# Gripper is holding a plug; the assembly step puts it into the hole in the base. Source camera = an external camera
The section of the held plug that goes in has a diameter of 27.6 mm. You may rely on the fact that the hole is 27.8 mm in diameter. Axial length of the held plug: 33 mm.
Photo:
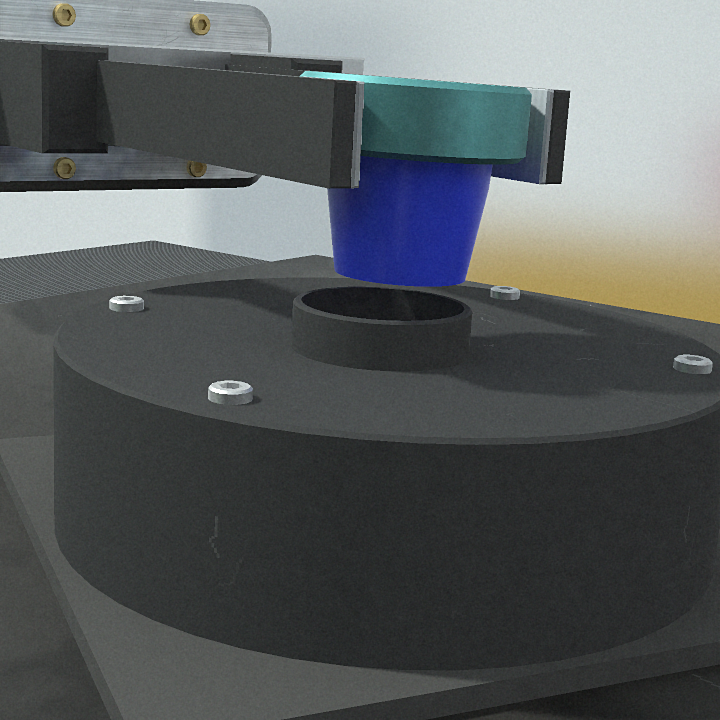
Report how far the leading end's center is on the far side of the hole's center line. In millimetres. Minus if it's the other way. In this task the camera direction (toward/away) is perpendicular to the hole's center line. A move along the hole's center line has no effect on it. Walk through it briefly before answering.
Leading end at [399, 274], hole at [382, 303]
Gap along the axis ≈ 4.6 mm
Pushed straight in, it lands at [398, 300]
Its miss has a component of 3.2 px further from the camera
Scale that way ≈ 1.12 px/mm
Offset = 3.2 / 1.12 = 2.9 mm
Final answer: 2.9

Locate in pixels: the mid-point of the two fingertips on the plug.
[459, 136]

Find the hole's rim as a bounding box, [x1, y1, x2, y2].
[301, 287, 463, 320]

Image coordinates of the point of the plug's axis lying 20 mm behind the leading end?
[409, 157]

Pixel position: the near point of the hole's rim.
[381, 320]

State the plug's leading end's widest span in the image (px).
130

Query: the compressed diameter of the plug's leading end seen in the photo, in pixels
21

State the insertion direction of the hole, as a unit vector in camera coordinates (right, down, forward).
[-0.06, 0.97, 0.24]

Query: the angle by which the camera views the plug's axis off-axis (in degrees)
81

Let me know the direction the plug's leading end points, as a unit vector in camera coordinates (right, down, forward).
[-0.07, 0.97, 0.23]

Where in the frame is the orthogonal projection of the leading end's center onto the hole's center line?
[384, 276]

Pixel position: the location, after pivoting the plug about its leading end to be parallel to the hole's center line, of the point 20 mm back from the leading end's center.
[407, 157]
